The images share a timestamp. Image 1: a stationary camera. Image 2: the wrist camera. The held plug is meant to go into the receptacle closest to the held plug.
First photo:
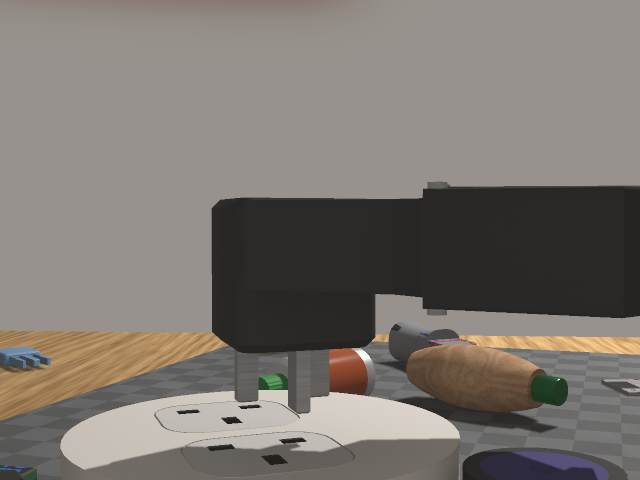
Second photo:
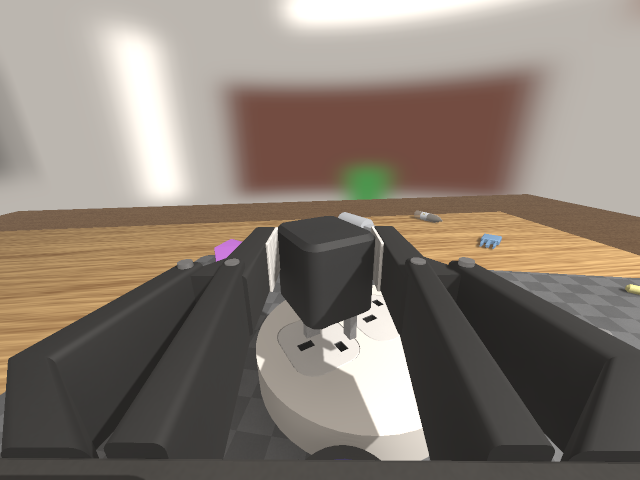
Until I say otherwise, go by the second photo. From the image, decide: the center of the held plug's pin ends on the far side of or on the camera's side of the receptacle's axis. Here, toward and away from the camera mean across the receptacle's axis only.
camera's side
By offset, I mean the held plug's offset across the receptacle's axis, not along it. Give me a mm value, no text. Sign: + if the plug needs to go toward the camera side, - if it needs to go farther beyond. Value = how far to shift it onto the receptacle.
-6.4
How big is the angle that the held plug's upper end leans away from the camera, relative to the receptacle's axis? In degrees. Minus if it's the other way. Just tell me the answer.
0
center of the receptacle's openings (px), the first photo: (266, 452)
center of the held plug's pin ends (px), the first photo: (291, 405)
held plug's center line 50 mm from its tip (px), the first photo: (291, 231)
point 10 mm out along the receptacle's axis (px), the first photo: (266, 417)
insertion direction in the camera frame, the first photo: [0.00, 1.00, 0.03]
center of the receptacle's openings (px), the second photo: (317, 340)
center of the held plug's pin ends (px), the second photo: (324, 330)
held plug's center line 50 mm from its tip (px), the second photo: (323, 245)
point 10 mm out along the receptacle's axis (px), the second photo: (316, 326)
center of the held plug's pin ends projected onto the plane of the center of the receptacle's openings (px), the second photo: (324, 348)
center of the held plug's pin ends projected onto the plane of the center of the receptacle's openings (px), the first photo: (291, 449)
